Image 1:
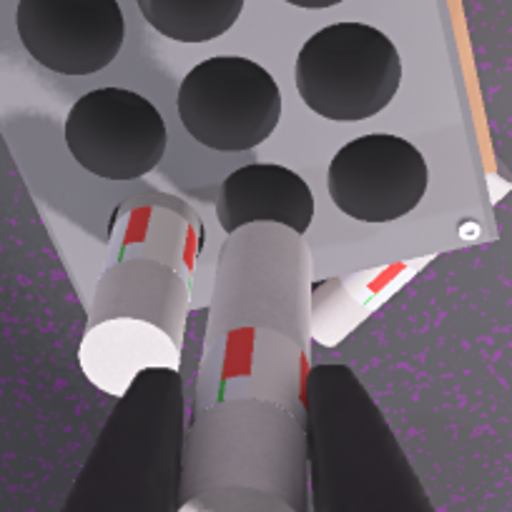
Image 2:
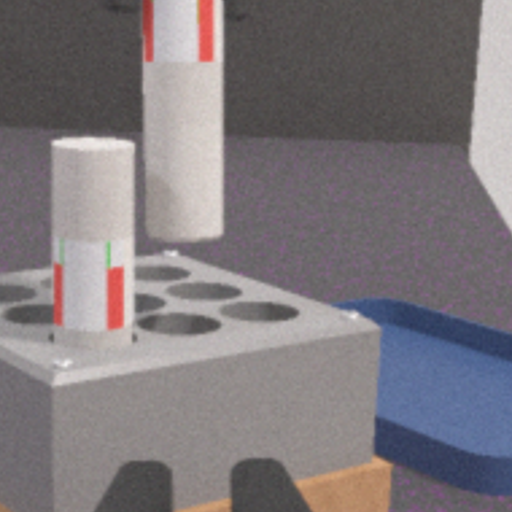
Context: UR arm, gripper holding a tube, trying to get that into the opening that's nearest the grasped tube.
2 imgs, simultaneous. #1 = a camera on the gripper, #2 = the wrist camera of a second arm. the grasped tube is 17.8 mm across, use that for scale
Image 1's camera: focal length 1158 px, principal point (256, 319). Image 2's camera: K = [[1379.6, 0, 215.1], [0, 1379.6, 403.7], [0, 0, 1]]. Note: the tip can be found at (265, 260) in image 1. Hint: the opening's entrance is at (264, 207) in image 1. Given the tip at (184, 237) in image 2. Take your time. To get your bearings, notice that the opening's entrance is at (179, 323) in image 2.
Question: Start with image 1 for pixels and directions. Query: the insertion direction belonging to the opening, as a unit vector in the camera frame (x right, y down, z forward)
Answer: [0.04, -0.57, 0.82]
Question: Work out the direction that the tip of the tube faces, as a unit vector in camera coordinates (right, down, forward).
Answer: [0.05, -0.51, 0.86]
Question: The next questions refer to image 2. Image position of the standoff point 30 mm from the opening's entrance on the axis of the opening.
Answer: (181, 197)
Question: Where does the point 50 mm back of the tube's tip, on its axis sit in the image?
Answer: (181, 14)
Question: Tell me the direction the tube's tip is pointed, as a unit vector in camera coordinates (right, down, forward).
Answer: [0.01, 0.97, 0.25]
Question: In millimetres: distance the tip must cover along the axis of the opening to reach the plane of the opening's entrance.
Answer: 21 mm
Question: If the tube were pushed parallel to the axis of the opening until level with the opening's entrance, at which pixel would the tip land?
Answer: (182, 323)
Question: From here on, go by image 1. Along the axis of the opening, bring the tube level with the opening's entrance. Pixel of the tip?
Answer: (268, 206)
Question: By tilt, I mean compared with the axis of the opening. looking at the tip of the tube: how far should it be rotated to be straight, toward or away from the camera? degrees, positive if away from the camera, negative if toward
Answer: -4°
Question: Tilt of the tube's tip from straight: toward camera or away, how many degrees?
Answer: Away, 4°
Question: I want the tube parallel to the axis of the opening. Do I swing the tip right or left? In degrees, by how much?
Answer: Left, 1 deg
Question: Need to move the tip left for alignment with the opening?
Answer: Yes
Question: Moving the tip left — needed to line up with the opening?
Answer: Yes
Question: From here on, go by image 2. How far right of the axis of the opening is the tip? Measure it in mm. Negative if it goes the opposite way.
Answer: 1
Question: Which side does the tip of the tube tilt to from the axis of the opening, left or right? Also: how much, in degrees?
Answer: Right, 2 deg
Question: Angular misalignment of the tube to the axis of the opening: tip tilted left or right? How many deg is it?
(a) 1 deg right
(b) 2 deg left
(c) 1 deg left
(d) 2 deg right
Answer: d
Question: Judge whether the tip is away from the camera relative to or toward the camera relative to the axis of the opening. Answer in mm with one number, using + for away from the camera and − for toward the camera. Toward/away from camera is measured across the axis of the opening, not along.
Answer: 0
